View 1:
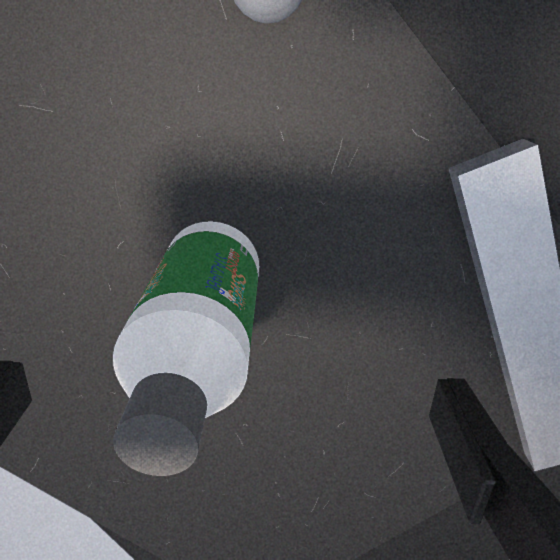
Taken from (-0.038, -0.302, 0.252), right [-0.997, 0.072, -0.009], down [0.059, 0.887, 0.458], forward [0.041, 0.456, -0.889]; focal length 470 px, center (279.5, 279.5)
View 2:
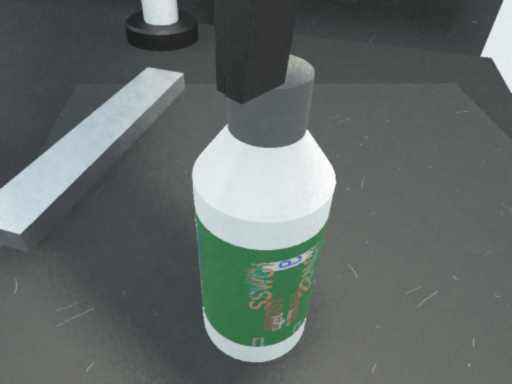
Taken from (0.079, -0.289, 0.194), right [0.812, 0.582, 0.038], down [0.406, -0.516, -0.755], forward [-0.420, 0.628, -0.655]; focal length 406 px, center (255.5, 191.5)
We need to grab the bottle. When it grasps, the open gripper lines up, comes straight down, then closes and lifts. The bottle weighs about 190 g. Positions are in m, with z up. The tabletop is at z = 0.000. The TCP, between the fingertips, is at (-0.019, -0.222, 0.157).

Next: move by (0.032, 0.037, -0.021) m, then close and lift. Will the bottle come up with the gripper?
Yes

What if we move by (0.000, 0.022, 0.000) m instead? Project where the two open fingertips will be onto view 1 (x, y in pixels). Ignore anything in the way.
(53, 444) and (426, 458)

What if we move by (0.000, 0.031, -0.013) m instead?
(79, 432) and (413, 445)

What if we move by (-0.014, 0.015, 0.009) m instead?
(82, 447) and (491, 462)

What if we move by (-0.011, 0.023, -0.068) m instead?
(154, 314) and (409, 324)

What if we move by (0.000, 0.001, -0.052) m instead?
(100, 288) and (391, 300)
